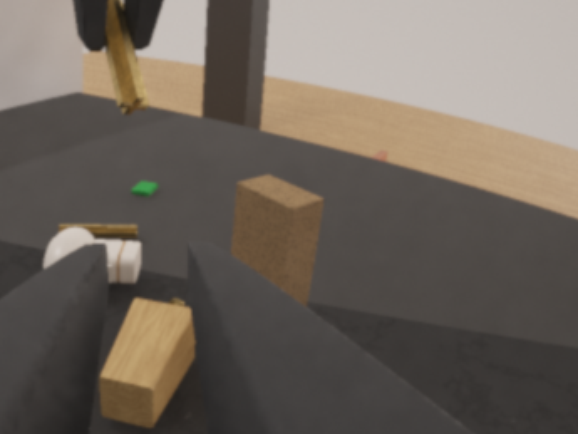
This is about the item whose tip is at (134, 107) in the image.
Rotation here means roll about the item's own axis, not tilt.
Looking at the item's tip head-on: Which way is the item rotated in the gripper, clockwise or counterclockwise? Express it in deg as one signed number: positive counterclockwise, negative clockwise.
-17
